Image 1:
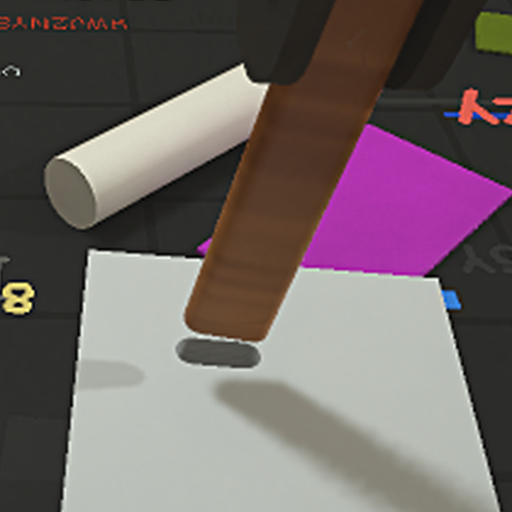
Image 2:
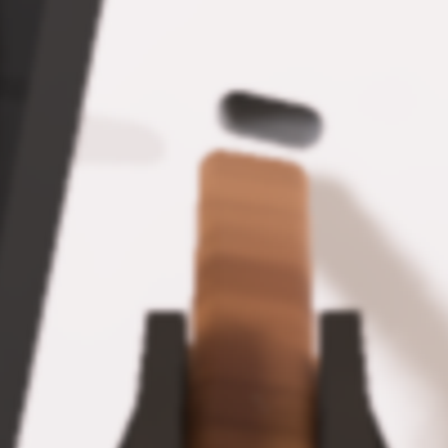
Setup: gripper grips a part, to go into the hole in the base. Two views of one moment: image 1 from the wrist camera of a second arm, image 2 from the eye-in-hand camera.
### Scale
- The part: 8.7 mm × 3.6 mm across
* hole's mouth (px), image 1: (218, 353)
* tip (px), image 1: (225, 325)
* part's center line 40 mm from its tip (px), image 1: (351, 22)
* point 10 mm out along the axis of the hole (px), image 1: (228, 282)
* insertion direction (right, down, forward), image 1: [-0.02, 0.83, 0.56]
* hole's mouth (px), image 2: (269, 120)
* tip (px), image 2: (253, 173)
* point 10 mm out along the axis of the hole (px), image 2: (257, 146)
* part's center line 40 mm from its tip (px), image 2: (253, 427)
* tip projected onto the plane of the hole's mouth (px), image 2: (261, 154)
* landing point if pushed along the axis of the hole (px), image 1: (218, 372)
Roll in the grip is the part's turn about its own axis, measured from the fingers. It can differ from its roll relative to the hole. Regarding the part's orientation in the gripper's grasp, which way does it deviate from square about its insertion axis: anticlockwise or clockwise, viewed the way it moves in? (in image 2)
Clockwise
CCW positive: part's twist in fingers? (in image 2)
-10°
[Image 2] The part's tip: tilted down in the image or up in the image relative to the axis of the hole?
up
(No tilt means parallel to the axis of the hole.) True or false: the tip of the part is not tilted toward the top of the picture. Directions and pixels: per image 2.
False
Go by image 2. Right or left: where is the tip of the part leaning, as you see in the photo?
left
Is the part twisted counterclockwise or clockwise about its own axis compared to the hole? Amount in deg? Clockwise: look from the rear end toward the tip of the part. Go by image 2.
counterclockwise, 1°
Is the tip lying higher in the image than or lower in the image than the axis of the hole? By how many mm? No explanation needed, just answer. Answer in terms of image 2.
lower, 2.8 mm
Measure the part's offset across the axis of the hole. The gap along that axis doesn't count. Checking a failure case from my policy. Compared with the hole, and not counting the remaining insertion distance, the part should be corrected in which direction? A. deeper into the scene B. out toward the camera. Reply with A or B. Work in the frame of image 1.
A
